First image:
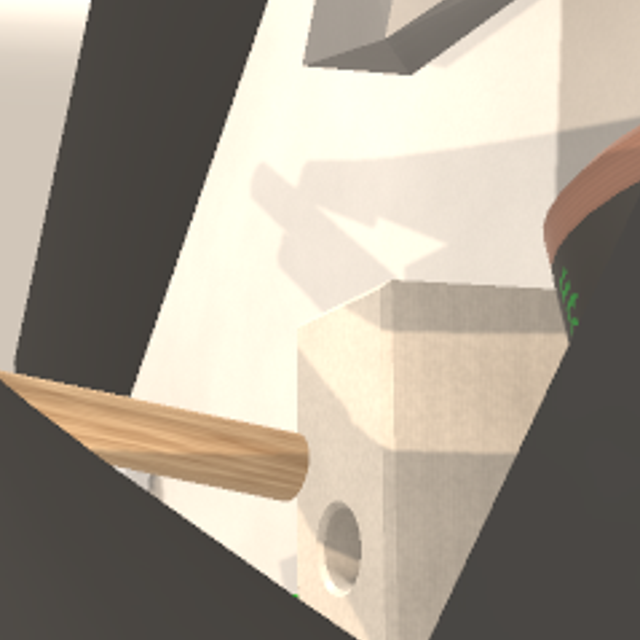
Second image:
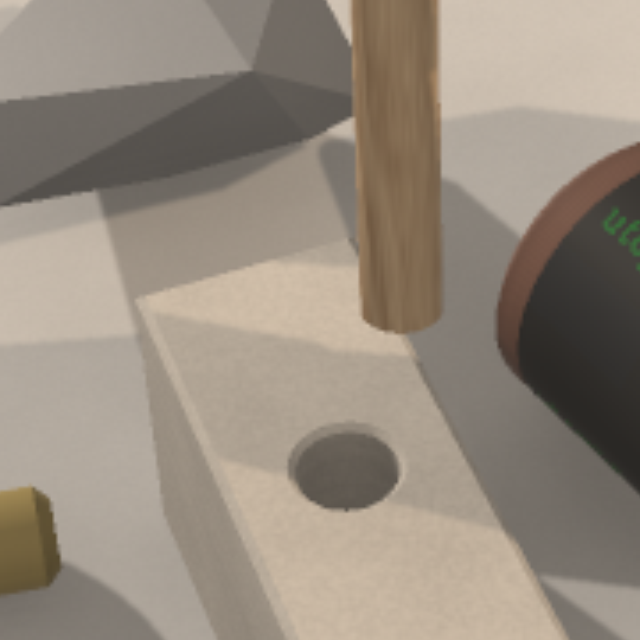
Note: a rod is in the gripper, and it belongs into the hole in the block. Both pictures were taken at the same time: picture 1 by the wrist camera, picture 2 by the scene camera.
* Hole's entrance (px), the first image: [337, 548]
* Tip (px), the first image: [290, 467]
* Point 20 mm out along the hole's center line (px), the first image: [188, 540]
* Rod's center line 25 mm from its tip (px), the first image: [97, 426]
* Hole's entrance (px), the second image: [347, 466]
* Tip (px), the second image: [401, 309]
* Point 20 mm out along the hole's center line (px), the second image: [337, 332]
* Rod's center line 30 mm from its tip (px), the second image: [395, 66]
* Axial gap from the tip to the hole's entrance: 10.6 mm
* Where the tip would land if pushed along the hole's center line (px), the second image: [405, 378]
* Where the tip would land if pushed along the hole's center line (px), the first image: [375, 472]
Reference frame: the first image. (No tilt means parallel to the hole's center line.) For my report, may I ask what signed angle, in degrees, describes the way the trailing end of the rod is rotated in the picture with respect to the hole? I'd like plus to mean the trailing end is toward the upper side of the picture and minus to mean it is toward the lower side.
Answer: +8°
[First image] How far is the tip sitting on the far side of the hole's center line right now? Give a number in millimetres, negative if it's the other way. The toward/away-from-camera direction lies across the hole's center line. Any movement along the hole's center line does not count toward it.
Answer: -9.6
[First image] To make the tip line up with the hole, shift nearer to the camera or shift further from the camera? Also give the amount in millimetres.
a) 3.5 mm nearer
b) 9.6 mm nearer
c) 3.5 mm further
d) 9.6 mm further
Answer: d
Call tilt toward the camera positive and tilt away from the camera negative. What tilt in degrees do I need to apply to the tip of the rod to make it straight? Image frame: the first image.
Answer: +4°
